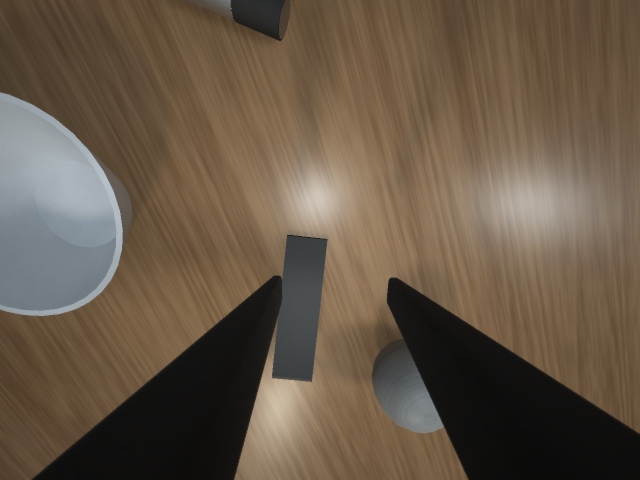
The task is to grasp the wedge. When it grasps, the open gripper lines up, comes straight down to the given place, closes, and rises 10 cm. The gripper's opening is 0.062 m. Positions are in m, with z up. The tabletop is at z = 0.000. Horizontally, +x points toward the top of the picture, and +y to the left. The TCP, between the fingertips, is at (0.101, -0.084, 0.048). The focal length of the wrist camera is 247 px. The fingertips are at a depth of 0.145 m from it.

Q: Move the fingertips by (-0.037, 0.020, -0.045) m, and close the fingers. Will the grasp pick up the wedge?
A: Yes.

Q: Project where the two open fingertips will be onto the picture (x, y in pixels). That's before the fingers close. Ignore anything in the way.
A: (266, 306) and (344, 307)

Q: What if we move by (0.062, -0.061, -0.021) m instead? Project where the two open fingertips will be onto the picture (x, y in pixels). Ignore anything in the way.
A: (383, 179) and (484, 181)

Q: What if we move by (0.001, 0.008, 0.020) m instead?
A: (259, 303) and (381, 305)

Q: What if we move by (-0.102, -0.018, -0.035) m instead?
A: (314, 383) and (389, 384)

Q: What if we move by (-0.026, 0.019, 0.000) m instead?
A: (252, 327) and (353, 329)

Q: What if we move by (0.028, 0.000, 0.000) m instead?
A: (280, 242) and (390, 244)

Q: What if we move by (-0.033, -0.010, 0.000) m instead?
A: (300, 336) and (400, 338)

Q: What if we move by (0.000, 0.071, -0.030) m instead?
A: (187, 269) and (275, 271)

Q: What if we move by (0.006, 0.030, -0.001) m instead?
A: (230, 278) and (336, 280)
